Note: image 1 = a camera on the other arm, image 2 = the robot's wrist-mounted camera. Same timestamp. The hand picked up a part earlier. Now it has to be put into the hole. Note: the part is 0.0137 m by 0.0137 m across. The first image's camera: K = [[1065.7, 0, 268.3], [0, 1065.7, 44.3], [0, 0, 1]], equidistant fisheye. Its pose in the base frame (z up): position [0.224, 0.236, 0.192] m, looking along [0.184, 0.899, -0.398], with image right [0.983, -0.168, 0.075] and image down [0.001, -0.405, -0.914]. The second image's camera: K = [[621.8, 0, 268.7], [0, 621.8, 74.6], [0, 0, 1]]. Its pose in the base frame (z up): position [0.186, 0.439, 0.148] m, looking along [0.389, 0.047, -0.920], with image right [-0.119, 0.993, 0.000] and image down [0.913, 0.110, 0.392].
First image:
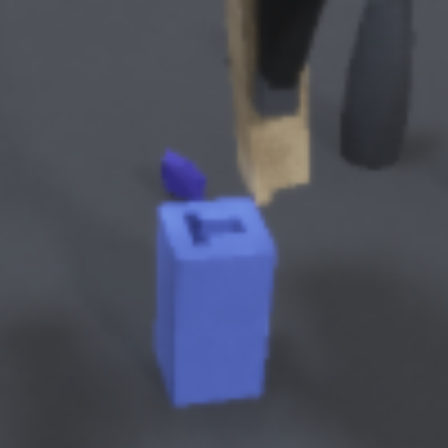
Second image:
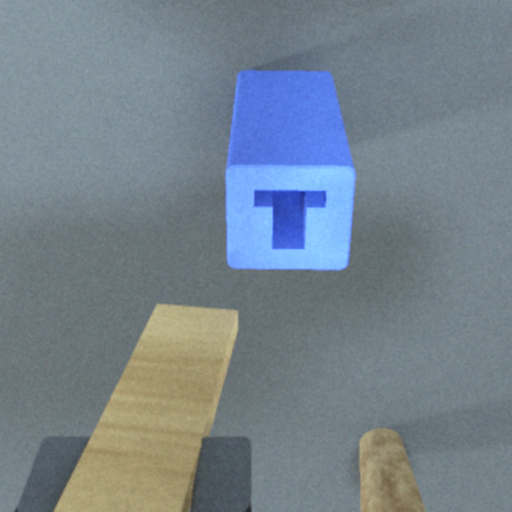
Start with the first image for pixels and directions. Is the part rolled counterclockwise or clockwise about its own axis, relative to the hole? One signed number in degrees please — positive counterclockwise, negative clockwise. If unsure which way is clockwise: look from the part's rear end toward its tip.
1
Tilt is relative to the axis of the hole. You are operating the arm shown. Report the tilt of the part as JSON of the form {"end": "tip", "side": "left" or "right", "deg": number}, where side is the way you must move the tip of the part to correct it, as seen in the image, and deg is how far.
{"end": "tip", "side": "left", "deg": 7}
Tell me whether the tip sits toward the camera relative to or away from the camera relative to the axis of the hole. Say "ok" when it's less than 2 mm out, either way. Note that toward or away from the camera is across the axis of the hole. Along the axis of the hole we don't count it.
toward
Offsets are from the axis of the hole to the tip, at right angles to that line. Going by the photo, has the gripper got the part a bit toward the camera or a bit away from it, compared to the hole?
A bit toward the camera, 12.5 mm.
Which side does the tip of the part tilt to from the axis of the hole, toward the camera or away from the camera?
away
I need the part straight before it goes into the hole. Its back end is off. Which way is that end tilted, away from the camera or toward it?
Toward the camera.
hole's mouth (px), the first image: [216, 227]
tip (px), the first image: [276, 181]
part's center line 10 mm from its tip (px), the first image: [274, 147]
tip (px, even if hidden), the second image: [198, 340]
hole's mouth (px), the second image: [289, 220]
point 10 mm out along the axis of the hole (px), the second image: [290, 253]
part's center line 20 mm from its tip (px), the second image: [165, 432]
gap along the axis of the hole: 21.7 mm
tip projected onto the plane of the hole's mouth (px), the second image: [209, 256]
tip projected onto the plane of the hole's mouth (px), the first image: [269, 260]
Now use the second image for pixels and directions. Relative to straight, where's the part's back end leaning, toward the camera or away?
It's leaning toward the camera.
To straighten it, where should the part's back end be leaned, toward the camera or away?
It should be leaned away from the camera.
